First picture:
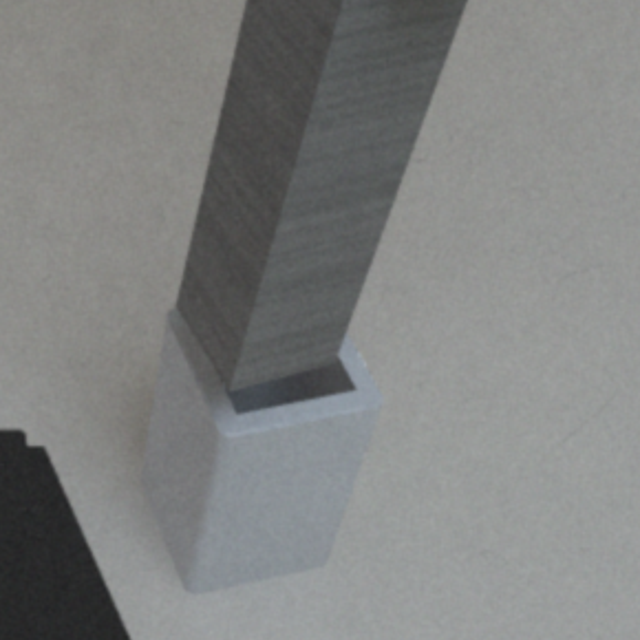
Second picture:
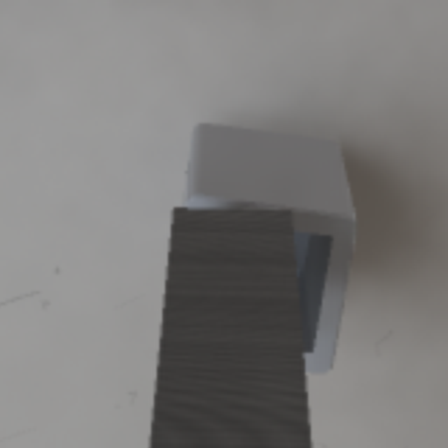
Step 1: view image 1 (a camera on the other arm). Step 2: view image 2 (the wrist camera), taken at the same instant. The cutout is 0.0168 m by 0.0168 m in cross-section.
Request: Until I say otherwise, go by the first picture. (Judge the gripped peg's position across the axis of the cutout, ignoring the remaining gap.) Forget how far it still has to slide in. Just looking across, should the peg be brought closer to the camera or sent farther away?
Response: farther away
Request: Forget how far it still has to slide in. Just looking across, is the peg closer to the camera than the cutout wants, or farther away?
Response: closer
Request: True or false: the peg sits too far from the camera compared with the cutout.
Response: False
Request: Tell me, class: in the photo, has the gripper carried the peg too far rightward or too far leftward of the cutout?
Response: It has carried it too far leftward.
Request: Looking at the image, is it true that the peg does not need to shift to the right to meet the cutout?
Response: No
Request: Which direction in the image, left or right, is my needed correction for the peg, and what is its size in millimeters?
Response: Right, 2.9 mm
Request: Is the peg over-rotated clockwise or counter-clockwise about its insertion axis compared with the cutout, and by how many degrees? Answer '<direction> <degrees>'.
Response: counter-clockwise 7
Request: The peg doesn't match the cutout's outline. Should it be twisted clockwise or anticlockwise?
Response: clockwise
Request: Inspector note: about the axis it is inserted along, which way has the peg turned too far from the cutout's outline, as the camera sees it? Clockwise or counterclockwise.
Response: counterclockwise
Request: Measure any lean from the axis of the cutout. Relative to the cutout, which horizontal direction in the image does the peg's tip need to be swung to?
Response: Right
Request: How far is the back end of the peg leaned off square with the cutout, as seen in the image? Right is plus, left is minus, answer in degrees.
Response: 2°
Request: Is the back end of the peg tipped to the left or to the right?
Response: right
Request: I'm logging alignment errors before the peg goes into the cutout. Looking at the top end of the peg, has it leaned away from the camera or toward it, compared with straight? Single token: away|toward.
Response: away
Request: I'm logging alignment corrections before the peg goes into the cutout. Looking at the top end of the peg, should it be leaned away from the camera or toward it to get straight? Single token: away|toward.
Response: toward
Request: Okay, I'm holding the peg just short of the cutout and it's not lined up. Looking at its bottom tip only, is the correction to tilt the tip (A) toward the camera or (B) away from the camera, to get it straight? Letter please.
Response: B
